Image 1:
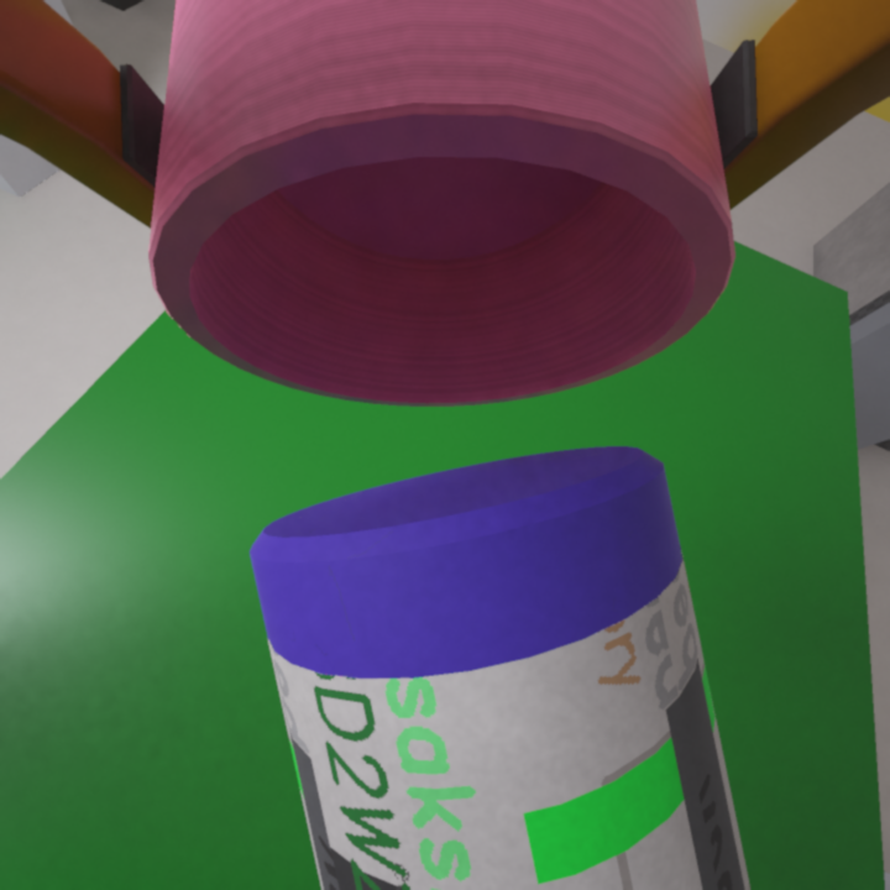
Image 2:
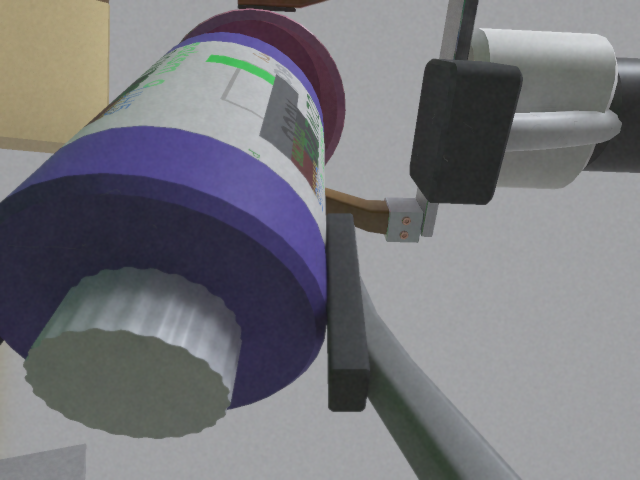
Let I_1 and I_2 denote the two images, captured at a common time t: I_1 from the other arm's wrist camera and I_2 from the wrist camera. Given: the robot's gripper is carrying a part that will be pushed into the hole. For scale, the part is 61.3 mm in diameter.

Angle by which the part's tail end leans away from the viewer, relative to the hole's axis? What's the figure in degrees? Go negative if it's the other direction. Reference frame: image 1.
10.4
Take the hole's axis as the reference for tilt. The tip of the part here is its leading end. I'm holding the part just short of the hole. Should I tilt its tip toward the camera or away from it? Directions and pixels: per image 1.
Away from the camera.
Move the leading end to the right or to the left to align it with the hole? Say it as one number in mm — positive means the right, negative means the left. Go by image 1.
-0.7
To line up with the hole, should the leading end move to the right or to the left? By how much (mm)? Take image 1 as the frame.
0.7 mm left
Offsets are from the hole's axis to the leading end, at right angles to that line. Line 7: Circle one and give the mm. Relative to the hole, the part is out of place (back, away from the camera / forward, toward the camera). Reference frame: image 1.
Back, away from the camera, 8.4 mm
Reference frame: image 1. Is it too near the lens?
No
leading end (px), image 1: (451, 482)
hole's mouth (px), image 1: (443, 344)
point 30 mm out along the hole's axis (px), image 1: (448, 549)
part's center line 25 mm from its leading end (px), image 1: (483, 631)
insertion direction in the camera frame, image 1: [-0.02, -0.99, 0.17]
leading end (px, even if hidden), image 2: (236, 127)
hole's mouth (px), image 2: (257, 113)
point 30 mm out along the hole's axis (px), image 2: (262, 131)
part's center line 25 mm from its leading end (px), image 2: (222, 161)
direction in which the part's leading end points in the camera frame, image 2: [0.00, -0.62, 0.78]
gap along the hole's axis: 20.1 mm
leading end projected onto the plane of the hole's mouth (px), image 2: (235, 115)
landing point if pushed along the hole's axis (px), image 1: (448, 364)
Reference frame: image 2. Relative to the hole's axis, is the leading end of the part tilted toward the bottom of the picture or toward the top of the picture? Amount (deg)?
9.9° up
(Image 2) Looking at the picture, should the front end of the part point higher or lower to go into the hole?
lower
